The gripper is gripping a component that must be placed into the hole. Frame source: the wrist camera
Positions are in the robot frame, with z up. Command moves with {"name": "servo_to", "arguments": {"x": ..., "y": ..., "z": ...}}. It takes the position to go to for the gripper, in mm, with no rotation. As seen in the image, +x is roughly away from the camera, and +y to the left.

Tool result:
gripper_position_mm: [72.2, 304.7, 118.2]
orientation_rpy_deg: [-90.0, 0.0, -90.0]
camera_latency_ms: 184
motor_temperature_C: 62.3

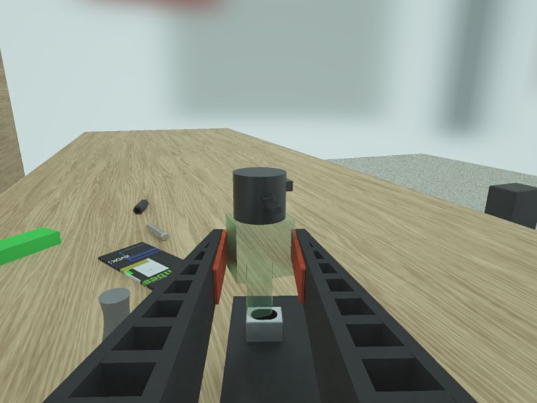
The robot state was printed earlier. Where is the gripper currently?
[72.2, 304.7, 118.2]
